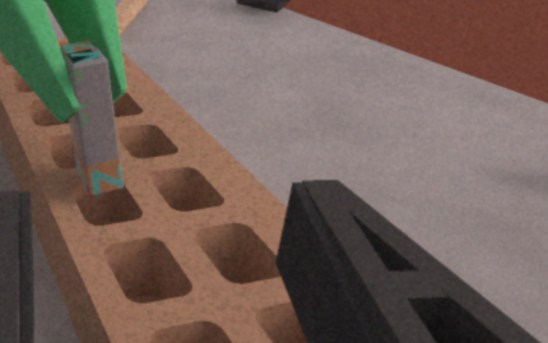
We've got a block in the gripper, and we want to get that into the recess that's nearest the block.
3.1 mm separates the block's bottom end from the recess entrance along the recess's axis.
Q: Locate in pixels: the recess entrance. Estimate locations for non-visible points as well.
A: (105,200)
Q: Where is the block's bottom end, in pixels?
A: (99,180)
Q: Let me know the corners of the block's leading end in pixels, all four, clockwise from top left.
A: (79,170), (106,164), (120,189), (91,196)
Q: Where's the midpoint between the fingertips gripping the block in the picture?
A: (93,107)
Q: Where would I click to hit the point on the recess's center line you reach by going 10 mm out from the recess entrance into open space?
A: (105,167)
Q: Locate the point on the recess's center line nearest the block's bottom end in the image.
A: (105,190)
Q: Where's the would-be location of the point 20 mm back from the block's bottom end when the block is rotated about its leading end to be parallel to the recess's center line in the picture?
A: (99,115)
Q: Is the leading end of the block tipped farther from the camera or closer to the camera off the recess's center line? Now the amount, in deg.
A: 1.8° farther
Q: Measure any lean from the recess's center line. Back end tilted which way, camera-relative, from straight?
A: Toward the camera.
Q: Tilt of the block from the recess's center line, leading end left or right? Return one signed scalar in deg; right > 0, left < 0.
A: +7.2
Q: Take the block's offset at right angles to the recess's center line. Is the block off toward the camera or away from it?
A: away
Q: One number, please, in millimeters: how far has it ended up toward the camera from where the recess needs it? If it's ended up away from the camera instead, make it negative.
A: -5.4 mm
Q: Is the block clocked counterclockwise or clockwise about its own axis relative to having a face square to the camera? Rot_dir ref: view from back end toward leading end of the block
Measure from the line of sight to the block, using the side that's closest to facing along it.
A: Counterclockwise
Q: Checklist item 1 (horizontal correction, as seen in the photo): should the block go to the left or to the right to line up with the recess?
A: Right
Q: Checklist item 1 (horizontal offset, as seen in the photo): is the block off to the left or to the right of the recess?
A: Left
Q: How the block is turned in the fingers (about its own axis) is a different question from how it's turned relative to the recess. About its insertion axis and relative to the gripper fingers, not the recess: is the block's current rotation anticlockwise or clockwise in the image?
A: clockwise
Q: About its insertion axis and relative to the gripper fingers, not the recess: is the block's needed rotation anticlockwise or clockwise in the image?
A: anticlockwise
